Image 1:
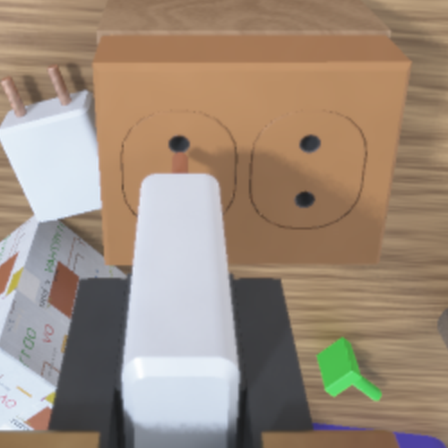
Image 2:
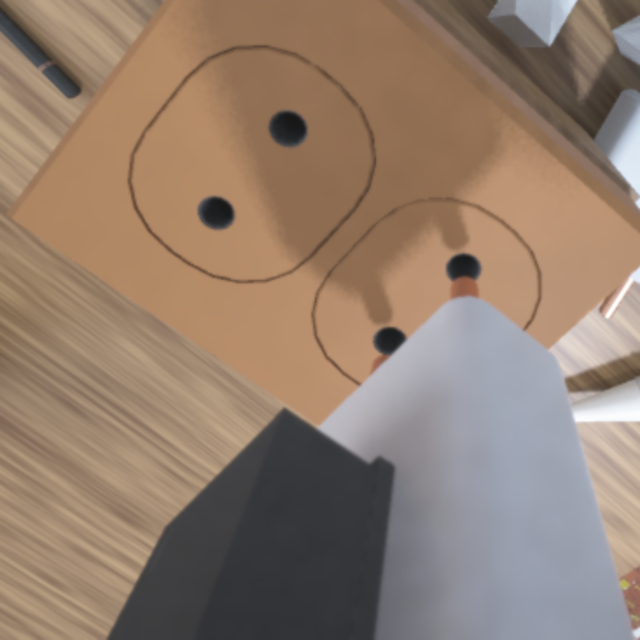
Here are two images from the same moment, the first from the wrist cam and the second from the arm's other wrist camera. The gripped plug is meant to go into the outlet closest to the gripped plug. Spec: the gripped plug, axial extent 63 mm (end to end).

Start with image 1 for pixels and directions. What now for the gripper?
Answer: It's lined up and straight, so guide it straight in.
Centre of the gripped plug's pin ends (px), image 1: [179, 187]
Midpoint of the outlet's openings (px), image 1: [179, 172]
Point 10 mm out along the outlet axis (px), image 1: [179, 197]
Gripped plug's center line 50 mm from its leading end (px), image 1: [180, 368]
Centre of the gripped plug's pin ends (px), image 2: [424, 326]
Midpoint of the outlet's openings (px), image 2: [426, 305]
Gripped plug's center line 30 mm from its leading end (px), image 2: [407, 519]
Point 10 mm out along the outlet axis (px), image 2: [422, 346]
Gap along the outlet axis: 6 mm
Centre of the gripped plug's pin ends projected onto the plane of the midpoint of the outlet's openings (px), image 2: [426, 304]
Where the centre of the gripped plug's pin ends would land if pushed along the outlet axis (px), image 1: [179, 173]
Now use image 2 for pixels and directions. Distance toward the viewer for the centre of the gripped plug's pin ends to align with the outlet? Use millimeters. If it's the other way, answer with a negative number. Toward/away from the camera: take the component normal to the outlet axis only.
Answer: 0
